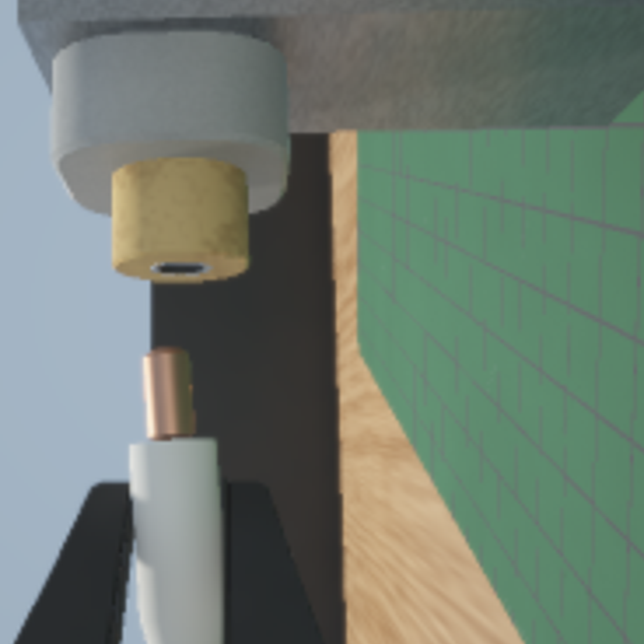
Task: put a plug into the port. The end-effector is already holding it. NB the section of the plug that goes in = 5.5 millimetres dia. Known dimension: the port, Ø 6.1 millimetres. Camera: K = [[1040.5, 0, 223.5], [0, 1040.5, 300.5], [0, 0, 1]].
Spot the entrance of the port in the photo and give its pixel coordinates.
(180, 268)
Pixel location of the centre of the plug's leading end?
(165, 350)
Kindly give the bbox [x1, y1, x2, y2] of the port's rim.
[157, 263, 204, 273]
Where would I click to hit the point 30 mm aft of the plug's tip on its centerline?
(184, 610)
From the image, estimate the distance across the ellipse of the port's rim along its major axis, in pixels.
48 px
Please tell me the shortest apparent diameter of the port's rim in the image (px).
10 px
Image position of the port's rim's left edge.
(157, 268)
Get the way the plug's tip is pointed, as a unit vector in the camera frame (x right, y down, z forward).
[-0.08, -0.98, 0.19]
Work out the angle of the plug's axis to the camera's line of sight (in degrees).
82°
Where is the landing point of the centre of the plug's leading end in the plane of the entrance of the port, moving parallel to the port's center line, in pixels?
(164, 255)
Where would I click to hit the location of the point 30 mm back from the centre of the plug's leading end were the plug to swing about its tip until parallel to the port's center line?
(168, 611)
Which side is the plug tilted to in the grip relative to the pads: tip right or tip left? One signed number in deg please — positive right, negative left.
-5
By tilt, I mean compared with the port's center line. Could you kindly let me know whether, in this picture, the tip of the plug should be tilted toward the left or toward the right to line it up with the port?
The tip should be tilted toward the right.
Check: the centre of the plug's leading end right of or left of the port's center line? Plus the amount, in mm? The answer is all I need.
left, 2.0 mm
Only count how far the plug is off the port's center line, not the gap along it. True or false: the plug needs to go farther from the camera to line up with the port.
True
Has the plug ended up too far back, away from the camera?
No
